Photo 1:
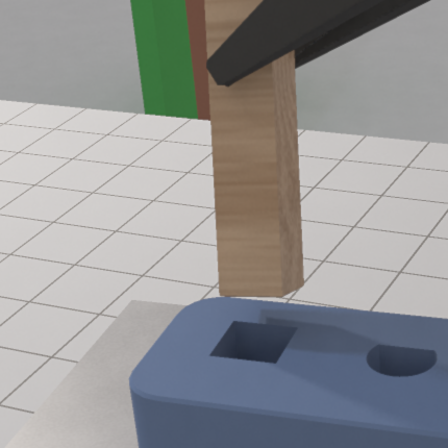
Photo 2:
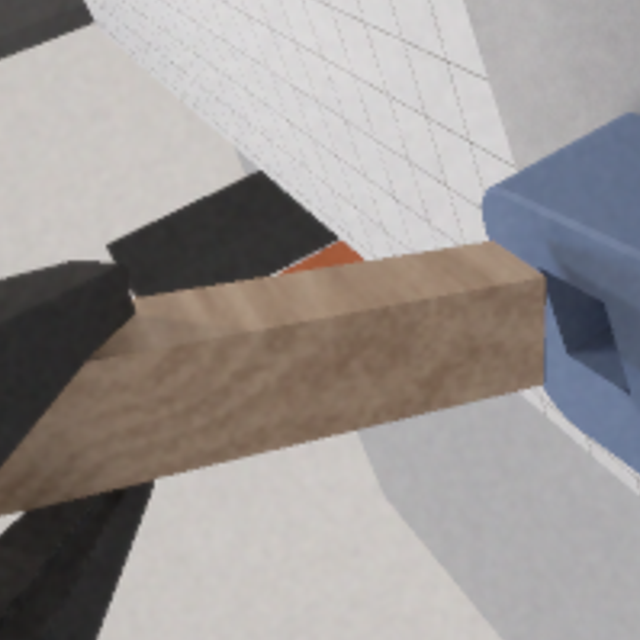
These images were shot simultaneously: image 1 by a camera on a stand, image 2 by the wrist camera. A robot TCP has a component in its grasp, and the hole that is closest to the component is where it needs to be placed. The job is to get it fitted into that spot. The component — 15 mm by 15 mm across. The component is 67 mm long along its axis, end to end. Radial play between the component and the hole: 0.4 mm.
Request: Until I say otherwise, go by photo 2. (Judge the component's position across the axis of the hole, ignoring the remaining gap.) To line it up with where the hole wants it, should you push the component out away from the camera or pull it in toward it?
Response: Push out
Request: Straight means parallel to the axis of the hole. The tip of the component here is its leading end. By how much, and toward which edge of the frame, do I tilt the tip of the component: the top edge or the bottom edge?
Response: 18° toward the top edge
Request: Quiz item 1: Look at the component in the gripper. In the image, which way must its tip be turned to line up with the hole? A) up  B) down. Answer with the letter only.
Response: A
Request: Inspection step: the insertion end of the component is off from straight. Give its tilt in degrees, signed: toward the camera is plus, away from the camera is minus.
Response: -7°
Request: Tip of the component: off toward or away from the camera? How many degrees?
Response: Away, 7°
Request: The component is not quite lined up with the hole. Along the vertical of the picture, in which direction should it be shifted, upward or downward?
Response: Downward
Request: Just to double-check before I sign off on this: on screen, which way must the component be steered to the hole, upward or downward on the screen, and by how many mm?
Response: Downward, 7 mm
